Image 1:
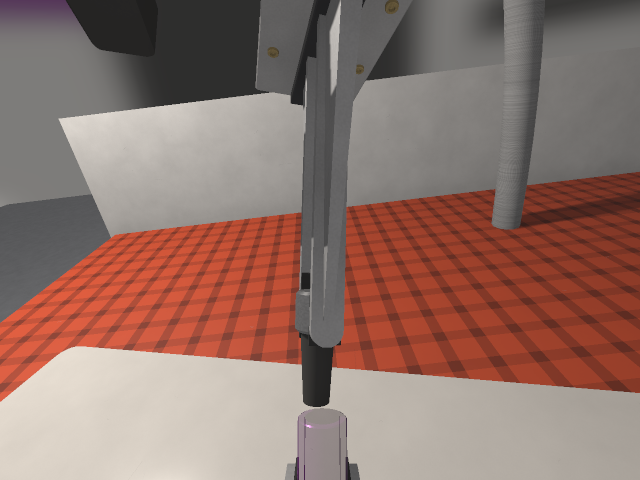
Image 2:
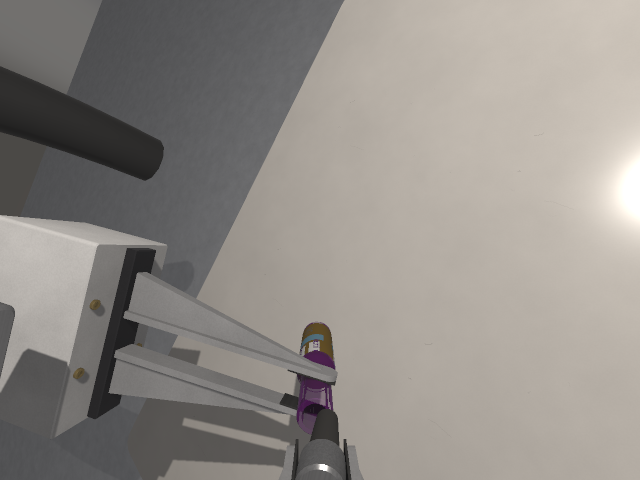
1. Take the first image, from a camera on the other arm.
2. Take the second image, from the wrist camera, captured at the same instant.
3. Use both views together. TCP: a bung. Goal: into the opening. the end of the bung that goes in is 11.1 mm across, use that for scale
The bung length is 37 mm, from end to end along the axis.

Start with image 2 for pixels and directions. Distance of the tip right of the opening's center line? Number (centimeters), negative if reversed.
0.5
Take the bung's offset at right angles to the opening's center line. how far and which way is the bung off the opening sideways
5 mm right
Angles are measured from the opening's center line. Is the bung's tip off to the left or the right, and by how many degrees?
The right, 5°
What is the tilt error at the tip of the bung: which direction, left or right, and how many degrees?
Right, 5°
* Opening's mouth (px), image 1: (322, 416)
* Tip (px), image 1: (316, 400)
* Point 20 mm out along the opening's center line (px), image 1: (322, 352)
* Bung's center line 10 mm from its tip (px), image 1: (316, 370)
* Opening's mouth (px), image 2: (315, 417)
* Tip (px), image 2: (327, 419)
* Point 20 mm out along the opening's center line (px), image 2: (314, 449)
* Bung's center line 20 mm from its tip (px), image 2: (323, 452)
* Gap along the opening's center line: 0.3 cm
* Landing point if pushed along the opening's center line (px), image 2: (326, 415)
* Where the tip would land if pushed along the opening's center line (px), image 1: (316, 411)
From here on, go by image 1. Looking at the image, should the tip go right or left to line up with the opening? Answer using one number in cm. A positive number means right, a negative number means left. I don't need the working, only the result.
0.2
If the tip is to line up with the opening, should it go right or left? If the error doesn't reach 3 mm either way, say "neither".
neither
